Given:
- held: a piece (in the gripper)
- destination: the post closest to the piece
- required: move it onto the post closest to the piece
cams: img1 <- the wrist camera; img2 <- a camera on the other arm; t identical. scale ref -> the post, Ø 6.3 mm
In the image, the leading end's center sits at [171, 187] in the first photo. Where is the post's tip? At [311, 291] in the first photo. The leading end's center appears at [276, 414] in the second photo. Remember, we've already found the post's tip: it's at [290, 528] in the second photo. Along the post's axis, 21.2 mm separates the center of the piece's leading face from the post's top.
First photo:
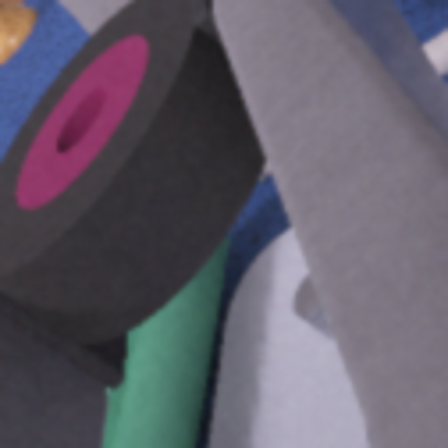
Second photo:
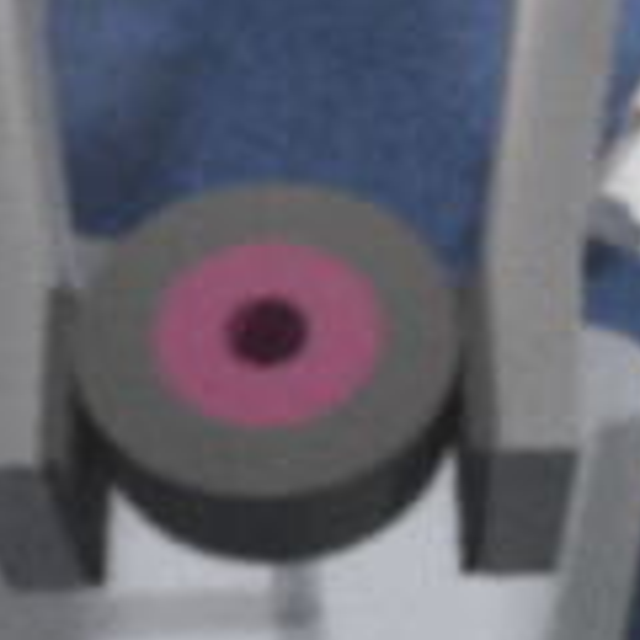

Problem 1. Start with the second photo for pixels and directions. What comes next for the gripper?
It's lined up and straight, so slide it straight on.
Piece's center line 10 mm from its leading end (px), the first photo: [102, 135]
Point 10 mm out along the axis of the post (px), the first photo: [246, 242]
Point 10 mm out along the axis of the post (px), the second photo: [284, 479]
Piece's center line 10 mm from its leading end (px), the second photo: [268, 352]
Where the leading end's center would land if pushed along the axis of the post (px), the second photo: [289, 525]
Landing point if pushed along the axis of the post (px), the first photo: [313, 293]
